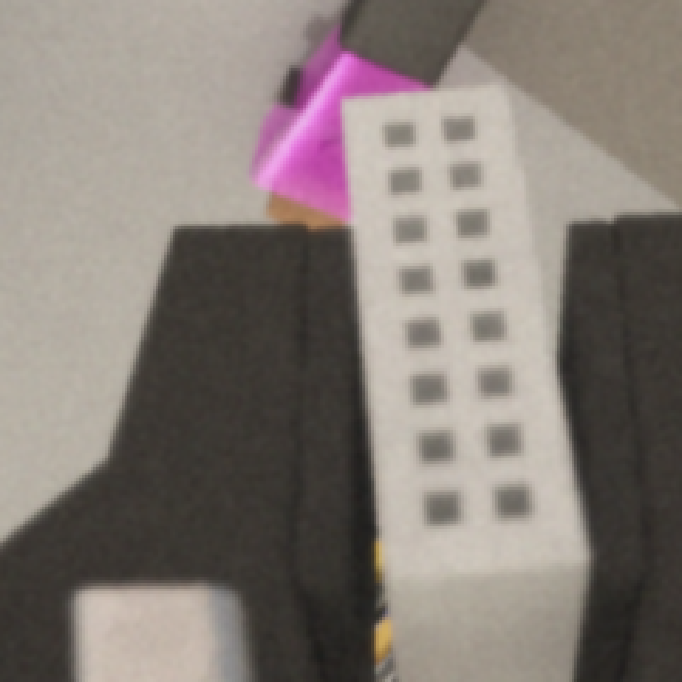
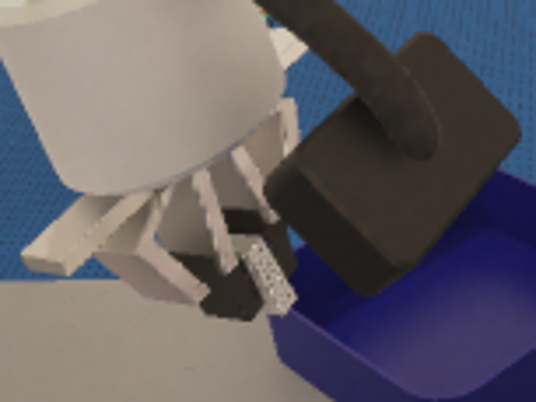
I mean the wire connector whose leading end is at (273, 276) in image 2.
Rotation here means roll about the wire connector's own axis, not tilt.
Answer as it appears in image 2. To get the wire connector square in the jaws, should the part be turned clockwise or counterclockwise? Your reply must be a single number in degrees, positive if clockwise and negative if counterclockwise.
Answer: 5
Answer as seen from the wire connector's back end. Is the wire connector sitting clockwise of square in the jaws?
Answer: yes
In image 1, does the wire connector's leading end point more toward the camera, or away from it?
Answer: toward
